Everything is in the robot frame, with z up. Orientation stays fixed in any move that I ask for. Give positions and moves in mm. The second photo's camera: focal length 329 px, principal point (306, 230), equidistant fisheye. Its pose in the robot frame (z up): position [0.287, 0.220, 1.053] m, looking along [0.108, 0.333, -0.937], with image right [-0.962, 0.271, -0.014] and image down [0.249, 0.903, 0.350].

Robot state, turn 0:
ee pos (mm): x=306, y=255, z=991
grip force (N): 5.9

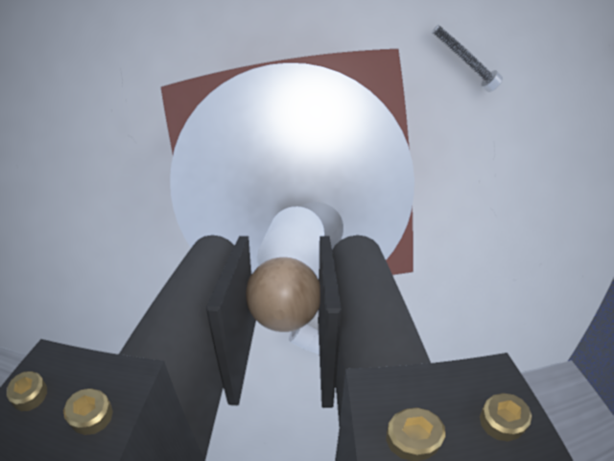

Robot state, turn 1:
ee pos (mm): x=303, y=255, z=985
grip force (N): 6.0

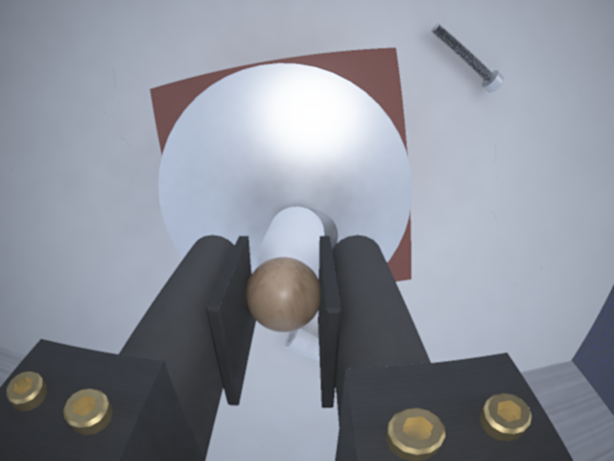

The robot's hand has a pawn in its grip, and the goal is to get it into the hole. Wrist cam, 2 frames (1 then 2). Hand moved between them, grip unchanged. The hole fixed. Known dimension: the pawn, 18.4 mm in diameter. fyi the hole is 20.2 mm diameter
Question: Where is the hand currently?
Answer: x=303, y=255, z=985
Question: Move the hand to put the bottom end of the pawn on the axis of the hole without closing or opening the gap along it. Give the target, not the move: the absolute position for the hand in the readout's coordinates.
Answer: x=300, y=258, z=985
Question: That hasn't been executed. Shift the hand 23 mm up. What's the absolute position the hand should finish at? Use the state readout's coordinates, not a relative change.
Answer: x=303, y=255, z=1008
